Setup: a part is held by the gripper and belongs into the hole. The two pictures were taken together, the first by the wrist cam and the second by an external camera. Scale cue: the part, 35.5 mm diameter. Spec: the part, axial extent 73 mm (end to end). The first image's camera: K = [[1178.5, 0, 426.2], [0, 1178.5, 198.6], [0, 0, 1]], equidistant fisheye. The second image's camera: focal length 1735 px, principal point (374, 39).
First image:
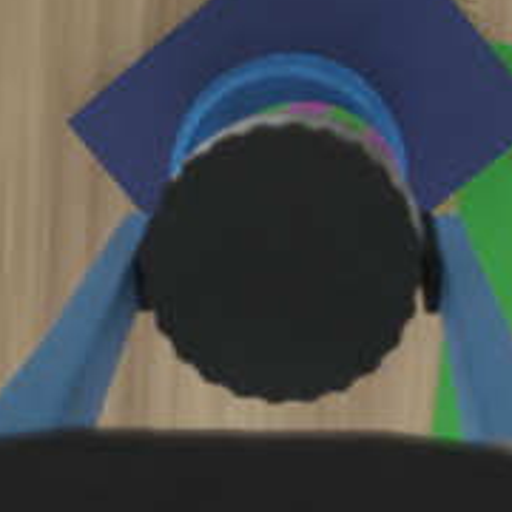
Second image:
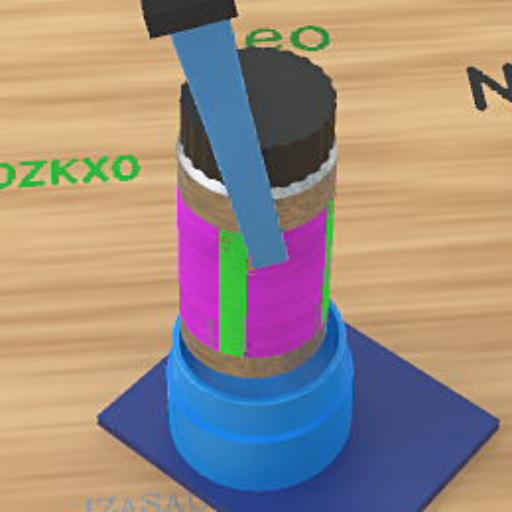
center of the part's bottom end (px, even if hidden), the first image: (306, 198)
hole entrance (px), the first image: (285, 182)
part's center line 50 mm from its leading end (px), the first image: (291, 239)
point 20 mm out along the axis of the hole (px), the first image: (279, 197)
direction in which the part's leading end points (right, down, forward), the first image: [-0.06, -0.11, 0.99]
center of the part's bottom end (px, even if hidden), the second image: (253, 326)
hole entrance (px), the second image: (259, 334)
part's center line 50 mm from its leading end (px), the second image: (256, 175)
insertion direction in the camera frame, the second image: [-0.03, 0.77, 0.64]
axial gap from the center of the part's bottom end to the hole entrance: 0.0081 m
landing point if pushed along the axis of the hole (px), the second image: (254, 348)
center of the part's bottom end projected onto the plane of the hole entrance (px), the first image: (307, 192)
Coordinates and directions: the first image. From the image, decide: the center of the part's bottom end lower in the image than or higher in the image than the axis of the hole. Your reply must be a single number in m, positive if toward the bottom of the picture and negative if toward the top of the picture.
0.0020
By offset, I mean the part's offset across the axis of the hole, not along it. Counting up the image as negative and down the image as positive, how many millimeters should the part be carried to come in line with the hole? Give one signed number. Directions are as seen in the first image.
-2.0 mm
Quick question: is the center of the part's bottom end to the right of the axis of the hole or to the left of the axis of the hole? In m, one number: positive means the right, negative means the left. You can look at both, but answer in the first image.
0.0041
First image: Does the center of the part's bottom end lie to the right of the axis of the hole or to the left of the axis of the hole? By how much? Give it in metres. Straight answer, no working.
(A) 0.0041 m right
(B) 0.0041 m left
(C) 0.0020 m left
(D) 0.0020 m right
A
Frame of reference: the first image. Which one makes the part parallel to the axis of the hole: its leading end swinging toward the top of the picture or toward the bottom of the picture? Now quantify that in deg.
up, 2°
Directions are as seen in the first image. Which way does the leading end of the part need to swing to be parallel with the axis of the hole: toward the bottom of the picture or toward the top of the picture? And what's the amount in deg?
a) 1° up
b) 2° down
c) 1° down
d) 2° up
d
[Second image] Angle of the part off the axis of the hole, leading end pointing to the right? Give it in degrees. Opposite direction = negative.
-2
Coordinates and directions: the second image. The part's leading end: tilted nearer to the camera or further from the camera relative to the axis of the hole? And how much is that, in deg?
nearer, 1°
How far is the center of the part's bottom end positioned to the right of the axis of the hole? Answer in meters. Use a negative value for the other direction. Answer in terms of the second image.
-0.0013
